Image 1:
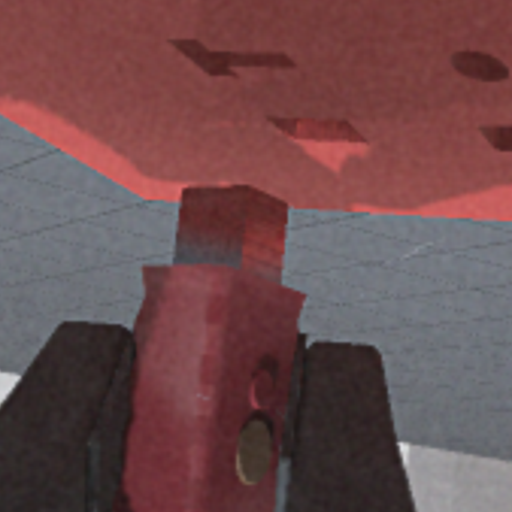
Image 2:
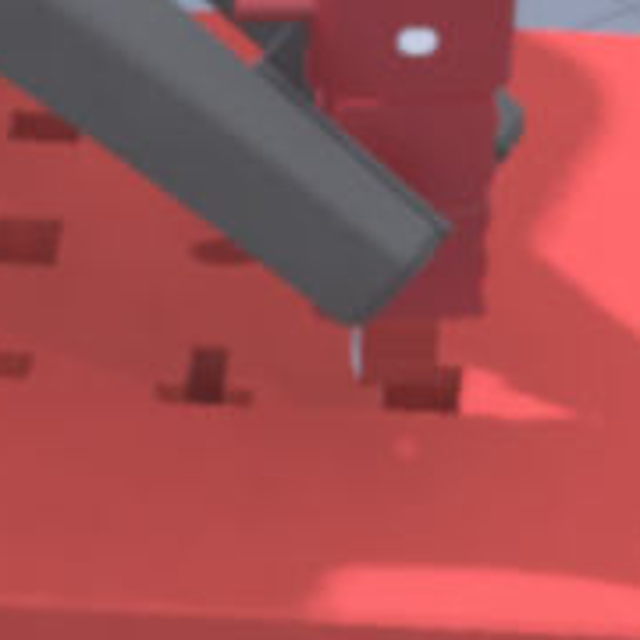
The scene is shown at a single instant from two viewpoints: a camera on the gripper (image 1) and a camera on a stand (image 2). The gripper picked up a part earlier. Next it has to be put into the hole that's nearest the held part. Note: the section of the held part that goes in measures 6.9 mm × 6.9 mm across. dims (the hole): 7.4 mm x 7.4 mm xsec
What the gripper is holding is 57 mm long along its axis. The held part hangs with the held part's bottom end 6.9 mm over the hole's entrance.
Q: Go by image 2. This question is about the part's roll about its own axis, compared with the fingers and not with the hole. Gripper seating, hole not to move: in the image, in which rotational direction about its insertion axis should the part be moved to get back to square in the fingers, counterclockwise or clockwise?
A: Clockwise

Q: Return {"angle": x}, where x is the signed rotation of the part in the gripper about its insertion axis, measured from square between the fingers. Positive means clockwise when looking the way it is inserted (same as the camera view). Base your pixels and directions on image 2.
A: {"angle": -28}

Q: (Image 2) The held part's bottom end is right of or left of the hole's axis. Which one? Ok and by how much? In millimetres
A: Left, 2.7 mm

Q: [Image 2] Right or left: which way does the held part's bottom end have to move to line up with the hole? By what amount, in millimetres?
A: Right, 2.7 mm
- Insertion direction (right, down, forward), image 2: [-0.07, 0.82, 0.57]
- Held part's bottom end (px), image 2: (392, 364)

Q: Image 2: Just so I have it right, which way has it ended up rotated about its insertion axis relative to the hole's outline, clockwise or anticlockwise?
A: Anticlockwise

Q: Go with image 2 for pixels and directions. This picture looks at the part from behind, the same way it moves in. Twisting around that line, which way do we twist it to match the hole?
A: Clockwise.
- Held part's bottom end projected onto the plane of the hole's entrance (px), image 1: (248, 120)

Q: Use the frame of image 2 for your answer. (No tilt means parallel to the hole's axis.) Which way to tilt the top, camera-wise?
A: Toward the camera.

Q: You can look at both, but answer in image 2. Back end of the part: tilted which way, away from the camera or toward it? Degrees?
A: Away from the camera, 2°
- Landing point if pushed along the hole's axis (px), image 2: (390, 425)
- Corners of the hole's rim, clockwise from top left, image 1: (266, 117), (345, 120), (369, 144), (294, 140)

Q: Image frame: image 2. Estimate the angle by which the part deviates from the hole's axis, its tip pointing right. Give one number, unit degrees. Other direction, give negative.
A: -1
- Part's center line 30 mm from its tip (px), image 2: (409, 74)
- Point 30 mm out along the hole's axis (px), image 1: (269, 470)
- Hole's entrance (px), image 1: (319, 131)
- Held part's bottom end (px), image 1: (236, 194)
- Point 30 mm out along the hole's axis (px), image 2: (430, 113)
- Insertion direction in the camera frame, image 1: [0.12, -0.94, 0.31]
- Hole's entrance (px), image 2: (421, 386)
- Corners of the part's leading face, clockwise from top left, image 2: (350, 343), (426, 341), (435, 385), (357, 386)

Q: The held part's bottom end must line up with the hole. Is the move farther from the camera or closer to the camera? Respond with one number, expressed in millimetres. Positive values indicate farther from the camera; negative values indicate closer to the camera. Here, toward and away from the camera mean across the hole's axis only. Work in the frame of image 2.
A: 5.9

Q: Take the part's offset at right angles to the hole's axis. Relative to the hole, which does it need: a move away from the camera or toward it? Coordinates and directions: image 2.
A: away

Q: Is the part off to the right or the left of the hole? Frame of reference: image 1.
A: It's off to the left.

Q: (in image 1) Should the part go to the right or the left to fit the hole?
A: It should go to the right.

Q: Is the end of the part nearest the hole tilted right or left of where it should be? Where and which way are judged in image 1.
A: left

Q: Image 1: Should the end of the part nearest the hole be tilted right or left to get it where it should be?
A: right
